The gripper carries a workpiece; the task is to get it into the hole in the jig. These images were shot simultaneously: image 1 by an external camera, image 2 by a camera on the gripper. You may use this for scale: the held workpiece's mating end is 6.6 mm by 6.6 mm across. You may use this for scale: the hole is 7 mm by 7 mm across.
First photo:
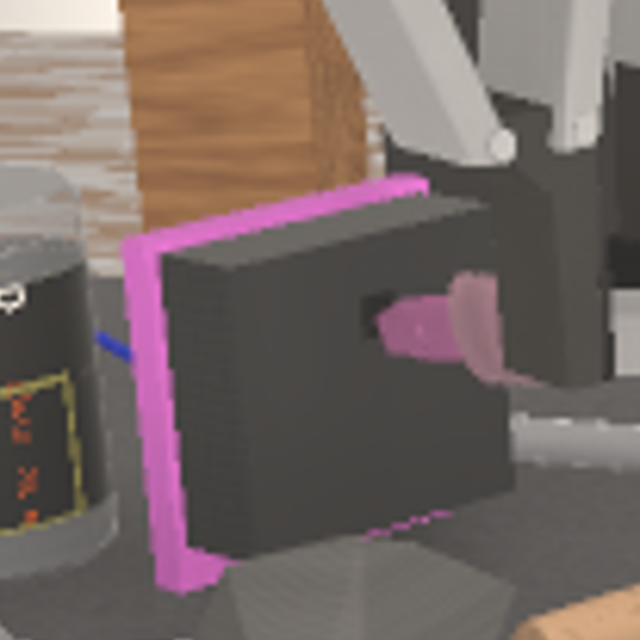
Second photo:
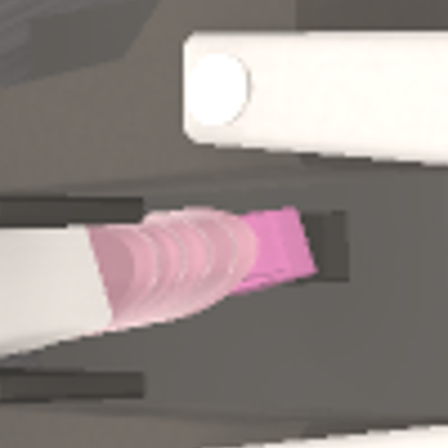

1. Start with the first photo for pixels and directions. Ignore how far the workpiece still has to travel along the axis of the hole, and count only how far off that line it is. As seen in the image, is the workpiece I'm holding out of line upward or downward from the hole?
downward
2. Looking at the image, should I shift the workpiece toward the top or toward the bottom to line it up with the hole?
Shift it toward the top of the image.
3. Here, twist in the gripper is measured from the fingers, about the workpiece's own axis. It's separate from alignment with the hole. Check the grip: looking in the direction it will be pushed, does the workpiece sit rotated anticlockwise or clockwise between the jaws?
It sits rotated anticlockwise between the jaws.
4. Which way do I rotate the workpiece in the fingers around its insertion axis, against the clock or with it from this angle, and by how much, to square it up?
With the clock, 15°
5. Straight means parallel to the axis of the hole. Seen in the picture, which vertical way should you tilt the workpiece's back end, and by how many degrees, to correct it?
Down, 7°
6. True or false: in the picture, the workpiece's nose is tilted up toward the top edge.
False
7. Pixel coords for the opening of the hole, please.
(378, 314)
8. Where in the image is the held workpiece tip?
(395, 326)
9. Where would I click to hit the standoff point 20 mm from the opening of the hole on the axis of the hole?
(460, 331)
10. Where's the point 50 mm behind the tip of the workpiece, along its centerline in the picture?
(618, 332)
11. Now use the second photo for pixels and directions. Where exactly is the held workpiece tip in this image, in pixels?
(276, 249)
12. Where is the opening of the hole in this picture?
(315, 247)
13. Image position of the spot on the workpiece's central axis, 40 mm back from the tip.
(23, 289)
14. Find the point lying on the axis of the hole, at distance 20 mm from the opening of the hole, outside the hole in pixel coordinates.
(180, 255)
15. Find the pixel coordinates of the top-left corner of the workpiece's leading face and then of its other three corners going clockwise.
(236, 227), (297, 207), (318, 272), (256, 290)
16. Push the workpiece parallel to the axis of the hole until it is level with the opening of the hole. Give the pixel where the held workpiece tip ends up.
(302, 248)
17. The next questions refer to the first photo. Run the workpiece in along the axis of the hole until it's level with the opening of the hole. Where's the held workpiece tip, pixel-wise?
(379, 323)
